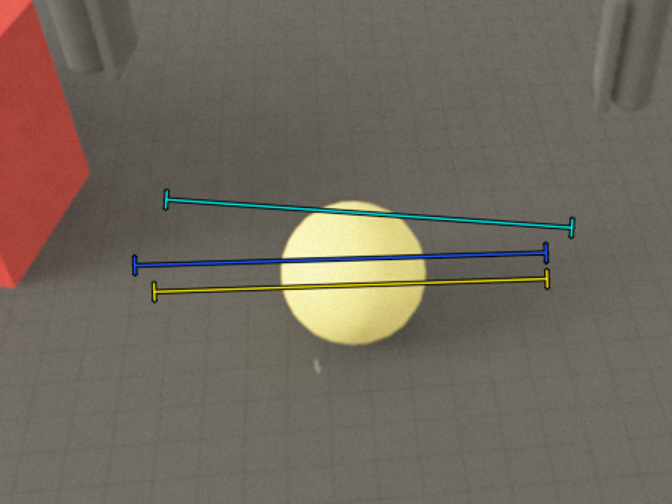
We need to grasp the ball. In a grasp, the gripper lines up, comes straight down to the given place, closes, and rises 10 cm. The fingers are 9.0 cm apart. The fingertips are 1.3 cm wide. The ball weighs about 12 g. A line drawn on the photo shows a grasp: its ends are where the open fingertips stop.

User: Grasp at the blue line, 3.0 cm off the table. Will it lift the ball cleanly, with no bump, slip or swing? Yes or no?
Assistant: No
